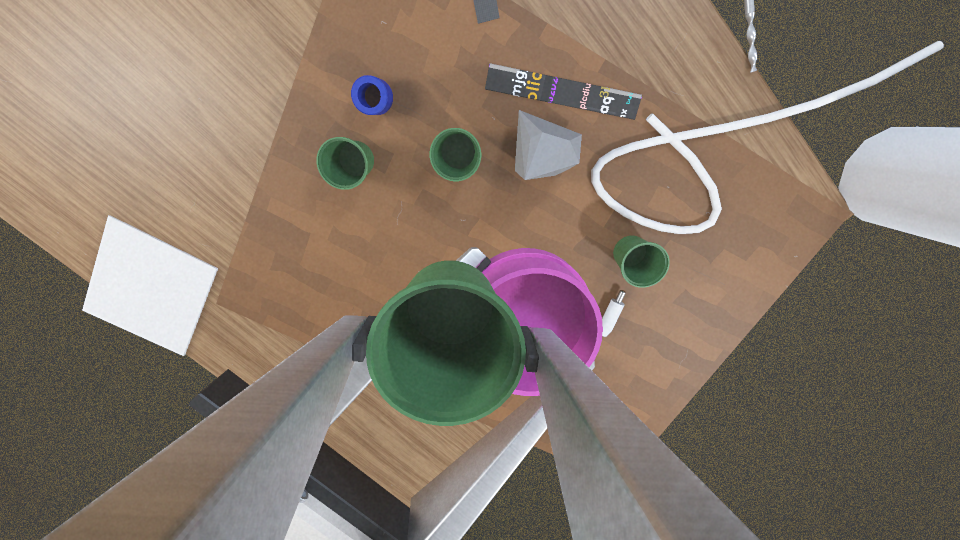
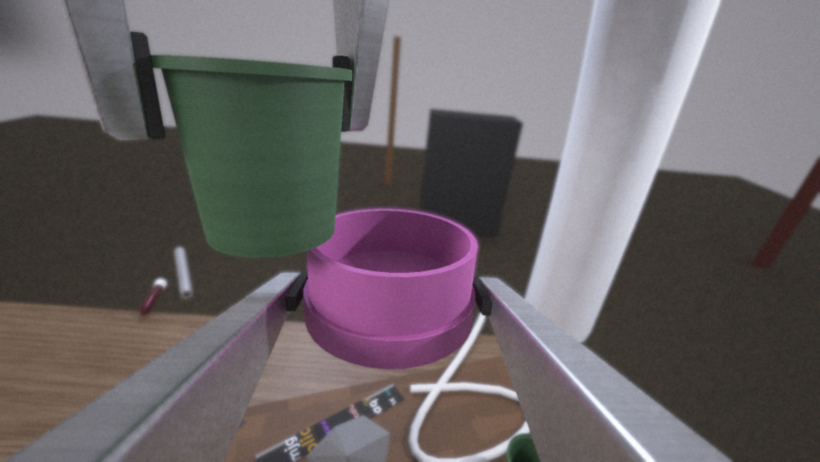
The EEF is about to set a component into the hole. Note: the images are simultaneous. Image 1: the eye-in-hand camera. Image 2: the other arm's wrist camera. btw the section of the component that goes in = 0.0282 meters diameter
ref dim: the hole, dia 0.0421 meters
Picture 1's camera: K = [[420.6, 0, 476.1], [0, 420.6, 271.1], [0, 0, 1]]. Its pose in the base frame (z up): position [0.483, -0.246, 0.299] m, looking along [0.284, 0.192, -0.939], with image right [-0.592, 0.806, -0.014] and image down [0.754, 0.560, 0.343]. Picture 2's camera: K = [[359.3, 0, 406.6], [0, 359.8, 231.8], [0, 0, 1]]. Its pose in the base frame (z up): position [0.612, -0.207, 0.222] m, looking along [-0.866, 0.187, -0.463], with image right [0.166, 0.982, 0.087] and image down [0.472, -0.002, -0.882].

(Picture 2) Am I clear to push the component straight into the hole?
Not yet. Move the component 29.6 mm right and 6.0 mm to the far side. Then slide it straight in.
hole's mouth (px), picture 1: (534, 334)
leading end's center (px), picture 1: (450, 304)
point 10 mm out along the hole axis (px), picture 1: (539, 347)
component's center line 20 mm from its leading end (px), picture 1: (448, 329)
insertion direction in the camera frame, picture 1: [-0.04, -0.26, 0.97]
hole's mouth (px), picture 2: (393, 235)
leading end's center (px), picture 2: (273, 231)
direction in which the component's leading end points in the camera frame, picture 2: [-0.06, 0.93, 0.38]
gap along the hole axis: 4.2 mm
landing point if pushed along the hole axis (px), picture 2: (275, 247)
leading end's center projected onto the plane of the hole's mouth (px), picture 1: (450, 299)
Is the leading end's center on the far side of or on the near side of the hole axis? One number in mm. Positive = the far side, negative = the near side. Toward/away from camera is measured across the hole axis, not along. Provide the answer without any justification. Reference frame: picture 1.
-17.7
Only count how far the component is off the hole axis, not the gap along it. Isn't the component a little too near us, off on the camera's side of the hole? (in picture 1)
Yes
